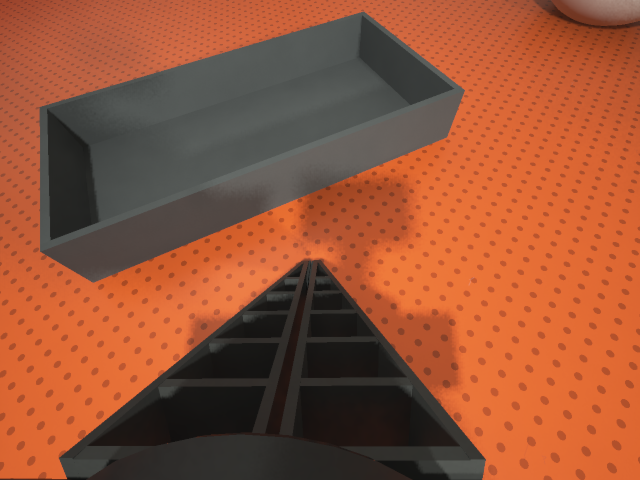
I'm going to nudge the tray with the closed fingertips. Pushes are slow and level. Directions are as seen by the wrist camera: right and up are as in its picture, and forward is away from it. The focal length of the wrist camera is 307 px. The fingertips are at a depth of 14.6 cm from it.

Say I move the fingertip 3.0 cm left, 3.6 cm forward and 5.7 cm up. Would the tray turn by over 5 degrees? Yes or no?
No
